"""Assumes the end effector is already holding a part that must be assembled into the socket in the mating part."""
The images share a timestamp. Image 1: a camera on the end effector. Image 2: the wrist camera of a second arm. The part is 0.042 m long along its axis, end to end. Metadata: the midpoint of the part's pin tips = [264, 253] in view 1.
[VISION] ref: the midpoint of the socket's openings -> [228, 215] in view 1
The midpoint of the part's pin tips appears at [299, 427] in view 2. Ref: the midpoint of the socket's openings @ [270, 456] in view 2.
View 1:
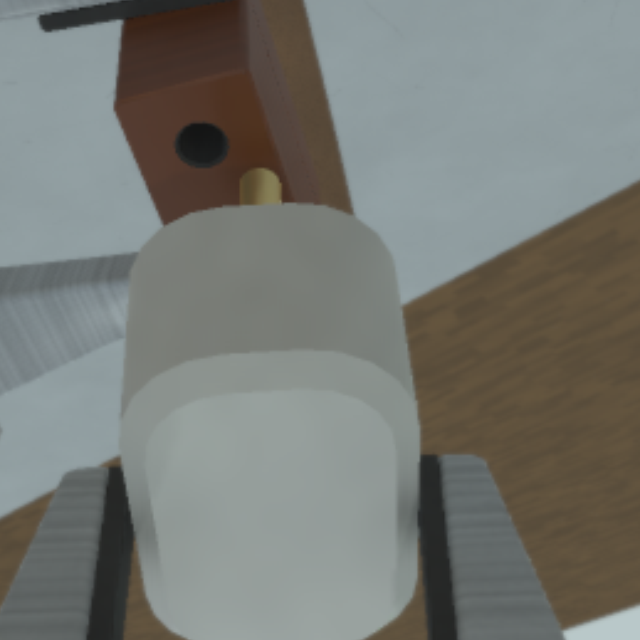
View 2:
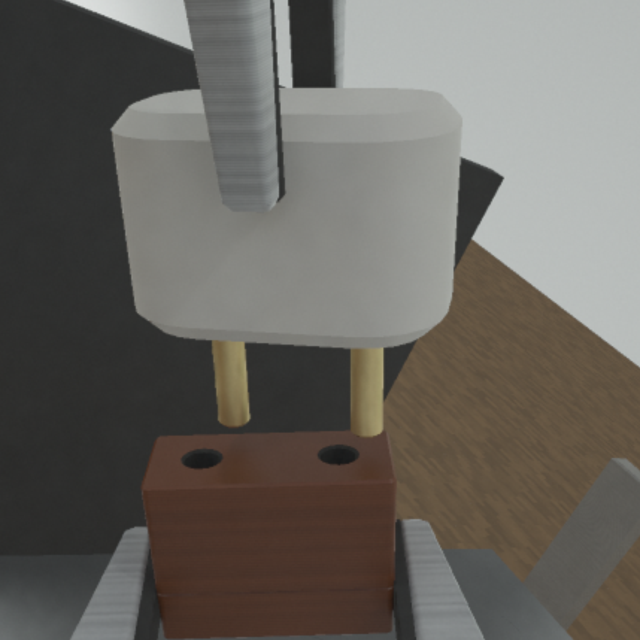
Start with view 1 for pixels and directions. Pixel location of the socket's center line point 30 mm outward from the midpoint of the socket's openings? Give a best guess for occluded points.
[230, 395]
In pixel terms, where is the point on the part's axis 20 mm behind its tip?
[270, 371]
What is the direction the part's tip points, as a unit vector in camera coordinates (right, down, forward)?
[-0.07, -0.68, 0.73]
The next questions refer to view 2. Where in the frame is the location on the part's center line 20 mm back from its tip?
[294, 288]
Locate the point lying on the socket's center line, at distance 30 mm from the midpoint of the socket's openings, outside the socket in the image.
[257, 240]
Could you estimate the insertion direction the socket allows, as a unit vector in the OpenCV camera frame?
[0.03, 0.86, 0.52]
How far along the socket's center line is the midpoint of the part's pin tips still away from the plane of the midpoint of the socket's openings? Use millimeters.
3 mm
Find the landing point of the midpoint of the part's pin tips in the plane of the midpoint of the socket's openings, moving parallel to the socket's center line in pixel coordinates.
[300, 445]
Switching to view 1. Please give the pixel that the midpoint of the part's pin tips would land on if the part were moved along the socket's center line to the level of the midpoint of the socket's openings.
[264, 238]
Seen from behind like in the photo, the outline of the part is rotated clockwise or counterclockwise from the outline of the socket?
clockwise
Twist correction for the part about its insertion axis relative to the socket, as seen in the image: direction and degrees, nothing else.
counterclockwise 13°
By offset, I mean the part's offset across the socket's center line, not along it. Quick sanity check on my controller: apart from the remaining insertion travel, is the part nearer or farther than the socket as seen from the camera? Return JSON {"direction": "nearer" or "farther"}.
{"direction": "farther"}
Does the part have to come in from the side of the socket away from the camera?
Yes
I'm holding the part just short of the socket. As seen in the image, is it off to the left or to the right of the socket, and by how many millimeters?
To the right, 4 mm
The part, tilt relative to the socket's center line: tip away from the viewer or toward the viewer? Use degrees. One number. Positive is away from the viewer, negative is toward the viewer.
0
